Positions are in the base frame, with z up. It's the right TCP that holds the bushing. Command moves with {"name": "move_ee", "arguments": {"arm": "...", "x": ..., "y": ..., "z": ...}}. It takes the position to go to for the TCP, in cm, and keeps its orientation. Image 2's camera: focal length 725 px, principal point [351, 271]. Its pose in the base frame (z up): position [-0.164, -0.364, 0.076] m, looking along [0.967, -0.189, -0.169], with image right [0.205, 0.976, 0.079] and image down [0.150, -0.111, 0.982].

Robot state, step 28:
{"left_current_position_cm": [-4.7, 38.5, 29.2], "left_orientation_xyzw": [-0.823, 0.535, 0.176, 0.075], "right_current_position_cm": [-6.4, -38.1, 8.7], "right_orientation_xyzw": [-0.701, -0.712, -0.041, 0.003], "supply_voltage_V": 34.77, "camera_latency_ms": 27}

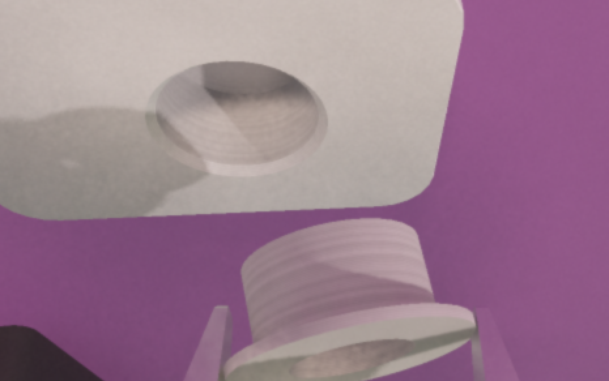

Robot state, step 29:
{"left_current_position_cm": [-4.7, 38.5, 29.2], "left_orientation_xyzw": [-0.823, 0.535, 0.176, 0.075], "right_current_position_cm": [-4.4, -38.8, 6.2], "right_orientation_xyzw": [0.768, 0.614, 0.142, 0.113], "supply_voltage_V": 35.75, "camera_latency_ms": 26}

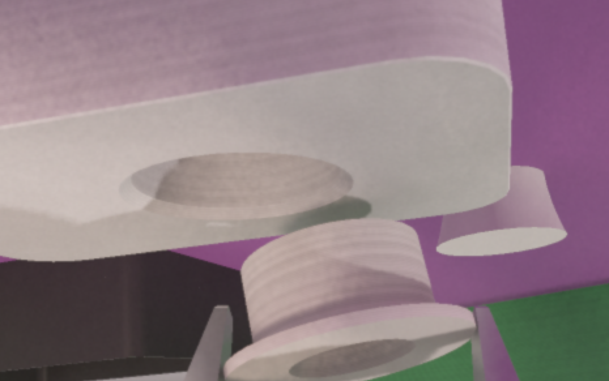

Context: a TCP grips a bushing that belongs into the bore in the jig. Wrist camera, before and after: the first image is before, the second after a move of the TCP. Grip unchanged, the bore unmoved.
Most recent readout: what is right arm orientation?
[0.768, 0.614, 0.142, 0.113]
